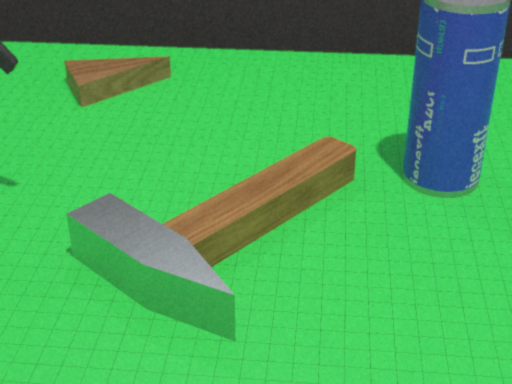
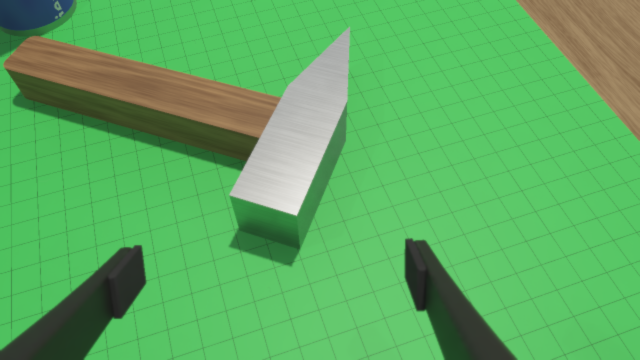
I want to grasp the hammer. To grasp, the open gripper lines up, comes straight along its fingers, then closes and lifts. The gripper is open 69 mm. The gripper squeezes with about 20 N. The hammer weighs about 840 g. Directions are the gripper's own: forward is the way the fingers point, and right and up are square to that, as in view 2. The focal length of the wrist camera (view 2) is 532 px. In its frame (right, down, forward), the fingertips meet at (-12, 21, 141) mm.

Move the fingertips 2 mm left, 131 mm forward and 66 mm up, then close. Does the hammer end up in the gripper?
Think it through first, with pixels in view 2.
Open fingertips: (211, 18) and (358, 14)
Their height above the table: 66 mm
Way in: clear.
Between the pads: nothing. They close 39 mm to the side of it.
Answer: No.

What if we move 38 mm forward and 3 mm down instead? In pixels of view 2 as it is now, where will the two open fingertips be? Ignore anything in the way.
(181, 223) and (386, 218)

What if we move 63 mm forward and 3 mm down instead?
(196, 203) and (377, 199)

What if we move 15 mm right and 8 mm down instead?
(204, 289) and (460, 283)

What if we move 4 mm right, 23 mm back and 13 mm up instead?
(125, 249) and (441, 241)

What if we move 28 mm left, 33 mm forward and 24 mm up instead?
(79, 152) and (298, 146)

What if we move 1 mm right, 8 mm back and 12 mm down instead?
(142, 319) and (410, 313)

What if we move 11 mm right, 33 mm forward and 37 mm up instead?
(199, 107) and (424, 101)

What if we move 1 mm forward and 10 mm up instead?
(140, 228) and (402, 222)
